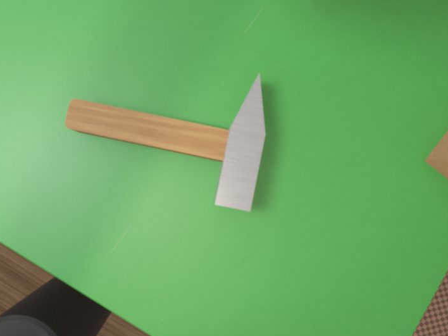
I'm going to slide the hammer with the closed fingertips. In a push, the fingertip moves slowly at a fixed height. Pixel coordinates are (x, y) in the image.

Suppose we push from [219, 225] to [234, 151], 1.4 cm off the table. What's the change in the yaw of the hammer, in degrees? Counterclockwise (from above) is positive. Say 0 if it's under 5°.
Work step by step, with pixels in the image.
In the image, it goes mostly up.
The center of mass is at [234, 152].
The push's line passes through the center of mass.
Pushing up, through the center of mass, slides it with almost no turn.
Answer: 0
